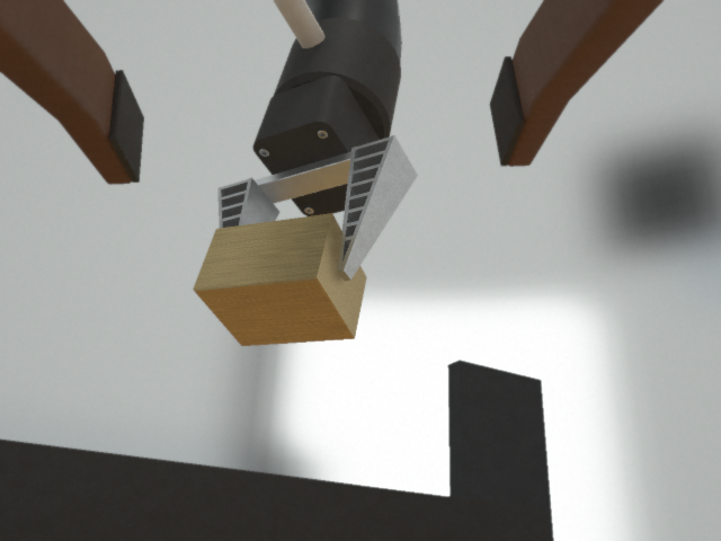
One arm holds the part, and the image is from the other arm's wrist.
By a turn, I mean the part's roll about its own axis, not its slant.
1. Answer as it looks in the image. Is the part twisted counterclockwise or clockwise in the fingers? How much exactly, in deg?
Clockwise, 8°
